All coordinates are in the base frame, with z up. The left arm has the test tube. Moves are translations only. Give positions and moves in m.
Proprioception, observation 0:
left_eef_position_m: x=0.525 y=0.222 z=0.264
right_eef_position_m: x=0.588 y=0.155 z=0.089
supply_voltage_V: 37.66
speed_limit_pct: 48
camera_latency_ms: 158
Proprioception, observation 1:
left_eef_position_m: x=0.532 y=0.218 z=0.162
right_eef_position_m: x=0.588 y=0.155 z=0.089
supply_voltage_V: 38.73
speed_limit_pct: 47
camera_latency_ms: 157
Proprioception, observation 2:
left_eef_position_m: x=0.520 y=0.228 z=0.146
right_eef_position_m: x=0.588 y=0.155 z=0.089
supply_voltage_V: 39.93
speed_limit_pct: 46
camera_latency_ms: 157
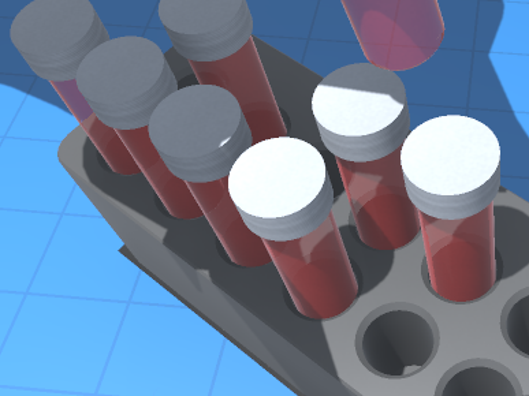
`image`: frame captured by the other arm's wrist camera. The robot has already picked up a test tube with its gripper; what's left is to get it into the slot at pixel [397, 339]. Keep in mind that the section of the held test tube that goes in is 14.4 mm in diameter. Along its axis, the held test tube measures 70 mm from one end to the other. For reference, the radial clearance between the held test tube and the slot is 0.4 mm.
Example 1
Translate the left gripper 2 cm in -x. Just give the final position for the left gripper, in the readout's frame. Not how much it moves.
x=0.500 y=0.228 z=0.146
